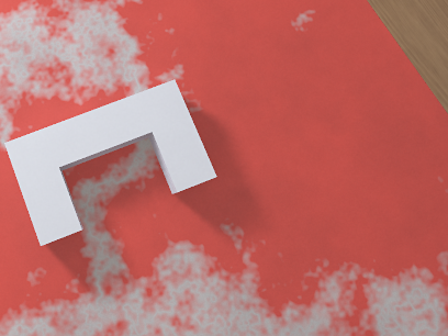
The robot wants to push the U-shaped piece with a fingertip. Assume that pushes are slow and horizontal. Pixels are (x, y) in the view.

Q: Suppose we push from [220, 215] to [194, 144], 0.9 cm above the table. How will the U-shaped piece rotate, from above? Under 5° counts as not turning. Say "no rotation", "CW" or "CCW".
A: CCW
